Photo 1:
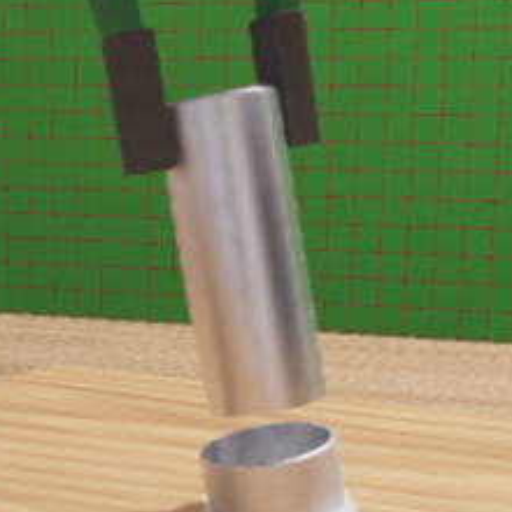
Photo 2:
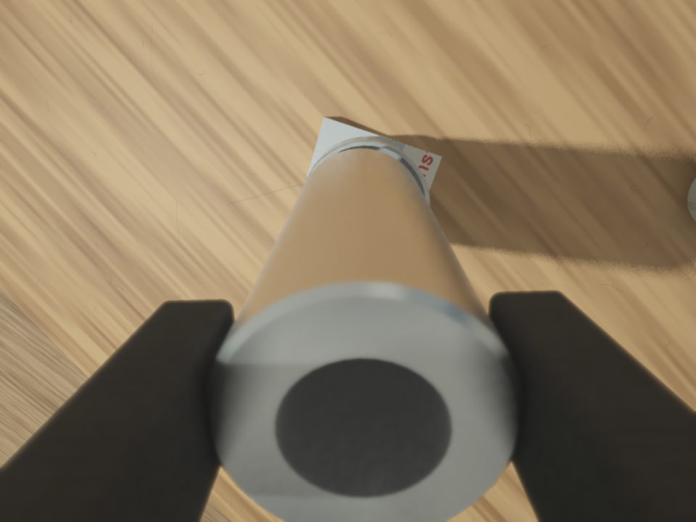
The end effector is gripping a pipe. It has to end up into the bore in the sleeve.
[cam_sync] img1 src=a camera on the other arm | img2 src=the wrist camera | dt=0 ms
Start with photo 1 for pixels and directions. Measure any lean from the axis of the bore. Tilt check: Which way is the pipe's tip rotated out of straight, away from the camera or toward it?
The tip is rotated 4° toward the camera.
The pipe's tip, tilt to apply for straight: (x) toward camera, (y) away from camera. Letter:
y
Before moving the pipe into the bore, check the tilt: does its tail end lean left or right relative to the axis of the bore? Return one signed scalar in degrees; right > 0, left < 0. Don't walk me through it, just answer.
-1
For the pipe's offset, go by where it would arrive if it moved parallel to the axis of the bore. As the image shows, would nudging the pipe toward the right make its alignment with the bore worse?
Yes
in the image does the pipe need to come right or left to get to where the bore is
left
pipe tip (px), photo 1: [267, 401]
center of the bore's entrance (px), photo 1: [267, 442]
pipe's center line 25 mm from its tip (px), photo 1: [252, 314]
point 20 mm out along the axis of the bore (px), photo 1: [256, 375]
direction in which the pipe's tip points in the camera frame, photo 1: [0.17, 0.98, 0.12]
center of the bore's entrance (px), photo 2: [365, 207]
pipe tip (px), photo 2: [360, 211]
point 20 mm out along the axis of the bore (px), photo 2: [366, 223]
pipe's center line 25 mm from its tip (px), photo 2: [361, 241]
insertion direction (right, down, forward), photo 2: [0.01, -0.31, 0.95]
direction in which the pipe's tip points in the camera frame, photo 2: [0.02, -0.37, 0.93]
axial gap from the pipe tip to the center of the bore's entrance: 12.3 mm
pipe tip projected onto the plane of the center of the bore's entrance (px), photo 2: [360, 202]
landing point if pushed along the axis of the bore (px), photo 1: [274, 442]
